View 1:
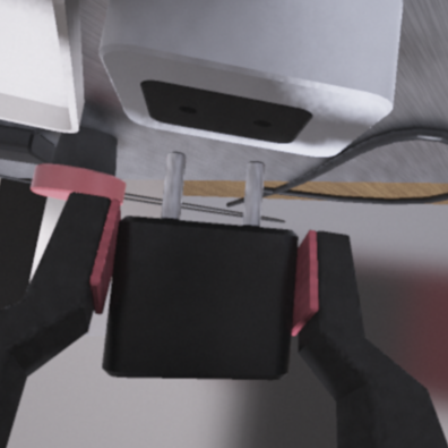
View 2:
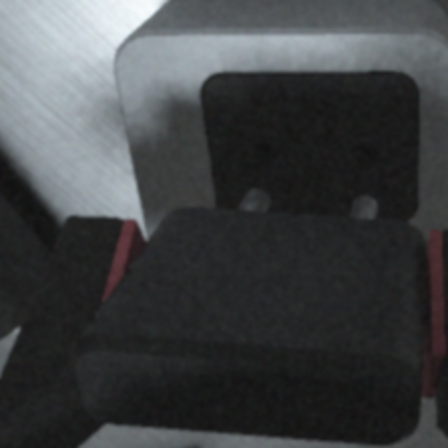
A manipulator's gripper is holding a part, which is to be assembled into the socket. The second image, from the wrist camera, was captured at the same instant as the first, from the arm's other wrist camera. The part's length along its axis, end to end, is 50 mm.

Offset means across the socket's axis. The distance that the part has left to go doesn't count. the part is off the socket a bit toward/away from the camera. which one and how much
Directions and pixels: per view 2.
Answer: away, 3.8 mm
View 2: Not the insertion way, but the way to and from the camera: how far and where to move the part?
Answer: 3.8 mm closer to the camera
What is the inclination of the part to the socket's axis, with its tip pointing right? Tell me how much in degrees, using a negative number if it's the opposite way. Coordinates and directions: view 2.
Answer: 4
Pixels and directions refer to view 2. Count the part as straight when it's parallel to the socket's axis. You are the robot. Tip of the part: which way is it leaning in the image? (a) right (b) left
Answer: a
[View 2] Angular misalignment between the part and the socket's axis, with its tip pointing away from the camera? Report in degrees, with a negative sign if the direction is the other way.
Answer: 1
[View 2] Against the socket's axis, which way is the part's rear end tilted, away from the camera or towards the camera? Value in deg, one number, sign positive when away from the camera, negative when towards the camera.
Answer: -1
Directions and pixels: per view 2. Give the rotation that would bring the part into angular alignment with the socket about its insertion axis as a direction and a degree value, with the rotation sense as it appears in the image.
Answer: anticlockwise 3 deg
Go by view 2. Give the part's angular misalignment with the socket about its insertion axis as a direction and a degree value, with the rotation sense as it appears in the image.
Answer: clockwise 3 deg
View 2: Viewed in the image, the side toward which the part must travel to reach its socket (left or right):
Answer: Left
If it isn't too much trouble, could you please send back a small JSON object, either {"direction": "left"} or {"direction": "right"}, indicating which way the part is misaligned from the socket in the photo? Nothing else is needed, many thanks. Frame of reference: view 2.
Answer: {"direction": "right"}
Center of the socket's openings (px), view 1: [225, 116]
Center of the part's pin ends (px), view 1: [217, 157]
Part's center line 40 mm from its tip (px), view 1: [202, 328]
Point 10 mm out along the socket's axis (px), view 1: [219, 155]
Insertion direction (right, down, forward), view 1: [0.13, -0.98, 0.16]
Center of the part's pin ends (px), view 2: [311, 201]
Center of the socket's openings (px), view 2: [313, 152]
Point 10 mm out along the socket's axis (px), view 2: [308, 177]
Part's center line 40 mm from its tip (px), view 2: [261, 346]
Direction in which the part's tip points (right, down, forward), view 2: [0.06, -0.46, 0.89]
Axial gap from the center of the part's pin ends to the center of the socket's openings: 11.7 mm
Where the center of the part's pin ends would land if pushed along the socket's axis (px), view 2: [317, 172]
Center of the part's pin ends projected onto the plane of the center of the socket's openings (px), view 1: [224, 111]
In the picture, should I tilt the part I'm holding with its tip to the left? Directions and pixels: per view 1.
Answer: No
